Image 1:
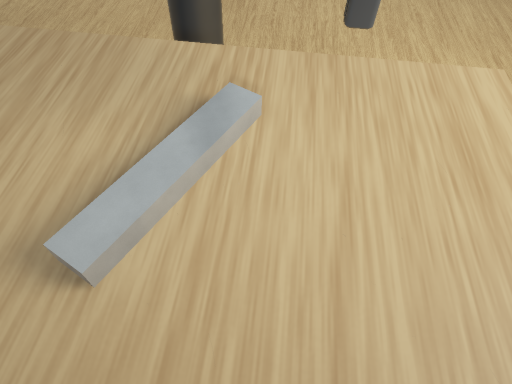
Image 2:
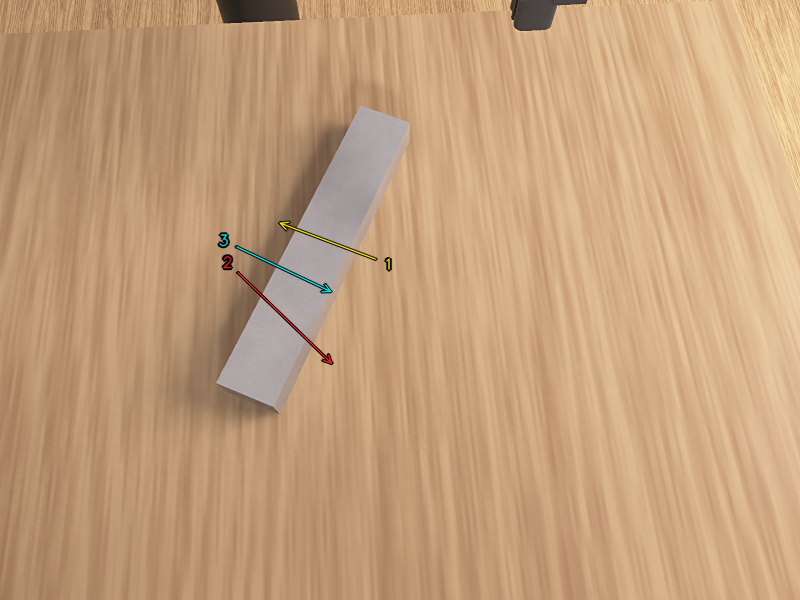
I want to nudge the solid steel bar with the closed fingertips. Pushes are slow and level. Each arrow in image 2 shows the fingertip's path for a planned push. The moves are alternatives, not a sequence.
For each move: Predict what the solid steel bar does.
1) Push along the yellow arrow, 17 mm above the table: It slides, and turns counterclockwise by about 25° (seen from above).
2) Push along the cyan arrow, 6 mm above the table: It slides, and turns counterclockwise by about 25° (seen from above).
